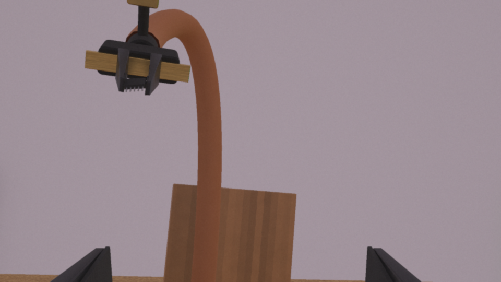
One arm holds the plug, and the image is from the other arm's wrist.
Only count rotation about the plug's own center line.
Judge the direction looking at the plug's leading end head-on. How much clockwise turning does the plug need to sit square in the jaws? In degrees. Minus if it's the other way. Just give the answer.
13
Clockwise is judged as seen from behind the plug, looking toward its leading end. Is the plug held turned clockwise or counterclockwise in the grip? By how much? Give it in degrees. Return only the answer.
Clockwise, 13°
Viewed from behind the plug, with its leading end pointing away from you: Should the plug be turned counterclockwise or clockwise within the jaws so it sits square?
Counterclockwise
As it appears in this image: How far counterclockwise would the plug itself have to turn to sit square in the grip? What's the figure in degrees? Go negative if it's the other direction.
-13
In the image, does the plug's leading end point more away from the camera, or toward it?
Toward
